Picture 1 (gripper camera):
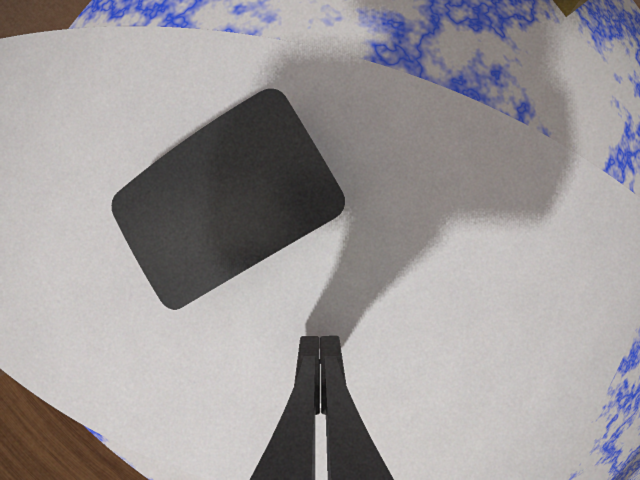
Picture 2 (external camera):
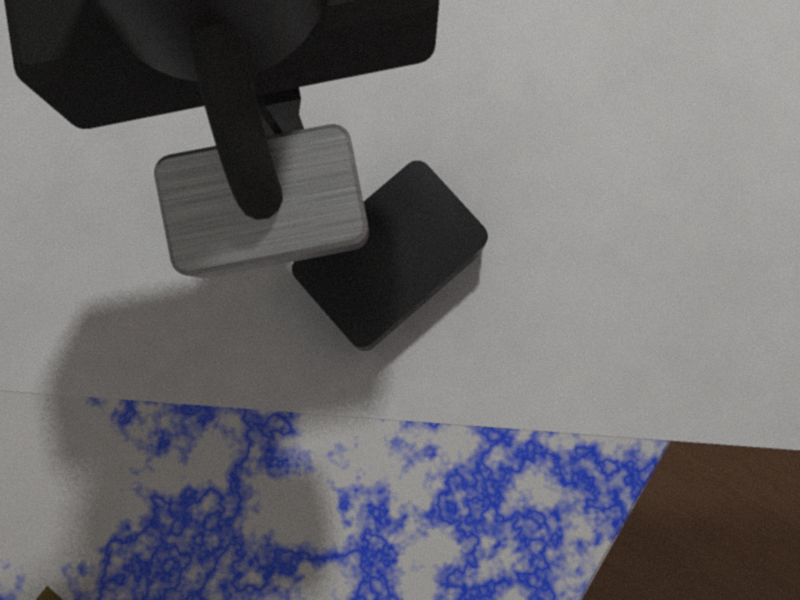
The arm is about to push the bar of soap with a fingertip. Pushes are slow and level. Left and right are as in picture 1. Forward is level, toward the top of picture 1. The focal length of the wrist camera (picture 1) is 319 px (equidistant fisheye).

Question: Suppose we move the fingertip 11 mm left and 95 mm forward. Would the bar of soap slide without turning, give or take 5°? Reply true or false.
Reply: false
